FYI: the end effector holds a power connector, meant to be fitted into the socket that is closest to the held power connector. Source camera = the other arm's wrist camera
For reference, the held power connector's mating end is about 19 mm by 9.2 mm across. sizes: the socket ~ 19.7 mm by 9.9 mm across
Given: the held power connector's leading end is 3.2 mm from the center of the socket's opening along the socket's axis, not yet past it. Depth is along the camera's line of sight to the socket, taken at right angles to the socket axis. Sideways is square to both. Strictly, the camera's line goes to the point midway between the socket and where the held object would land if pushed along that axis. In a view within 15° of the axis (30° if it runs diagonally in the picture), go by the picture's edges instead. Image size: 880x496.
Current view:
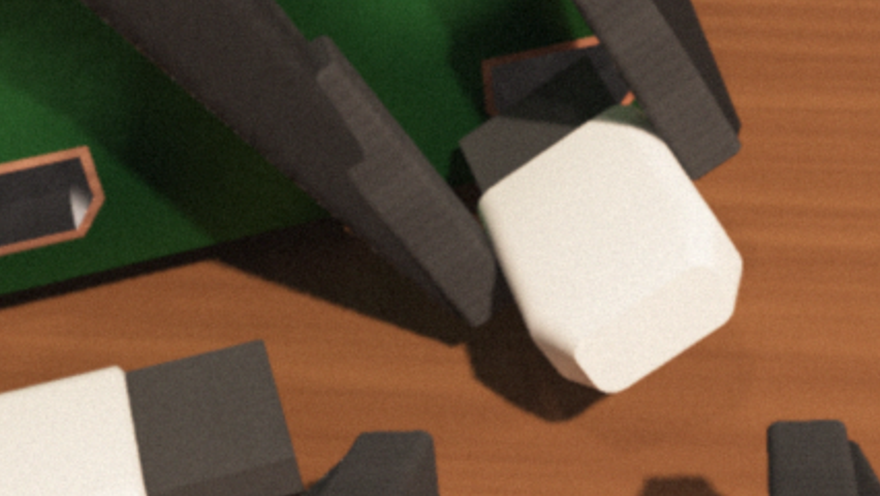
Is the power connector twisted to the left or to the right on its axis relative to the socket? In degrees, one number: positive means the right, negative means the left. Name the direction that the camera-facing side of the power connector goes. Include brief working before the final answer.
Across its tip, its midline runs from (478, 166) to (603, 81)
Matched to the socket, that would run from (466, 138) to (612, 109)
So it's rolled about 26° to the left
So: -26
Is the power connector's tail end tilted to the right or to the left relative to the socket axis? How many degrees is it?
0 degrees
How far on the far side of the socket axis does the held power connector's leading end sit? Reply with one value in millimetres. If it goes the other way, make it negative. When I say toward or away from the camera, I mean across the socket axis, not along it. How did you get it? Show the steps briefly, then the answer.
Tip at (540, 123), socket at (568, 83)
Gap along the axis ≈ 3.2 mm
Pushed straight in, it lands at (532, 109)
Its miss has a component of 3.5 px further from the camera
Scale that way ≈ 6.38 px/mm
Offset = 3.5 / 6.38 = 0.5 mm
So: 0.5
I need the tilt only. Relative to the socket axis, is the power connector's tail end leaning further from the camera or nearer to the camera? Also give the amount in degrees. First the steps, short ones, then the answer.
Tip at (540, 123)
30 mm back along its center line: (608, 245)
If it were straight, that would be at (624, 270)
The difference has a component of 27.5 px nearer to the camera
At about 6.47 px/mm, that's 27.5 / 6.47 = 4.3 mm
Its tail end leans asin(4.3 / 30) = 8° that way, so its tip points further from the camera
So: 8 degrees nearer
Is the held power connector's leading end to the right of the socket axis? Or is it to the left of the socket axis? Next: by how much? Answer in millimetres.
5.6 mm left
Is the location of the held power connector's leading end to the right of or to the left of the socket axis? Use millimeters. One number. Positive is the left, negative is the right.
5.6
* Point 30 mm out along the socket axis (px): (655, 224)
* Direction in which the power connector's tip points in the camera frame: [-0.31, -0.58, 0.75]
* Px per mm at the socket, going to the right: 7.9
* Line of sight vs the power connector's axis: 30 degrees
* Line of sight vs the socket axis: 38 degrees
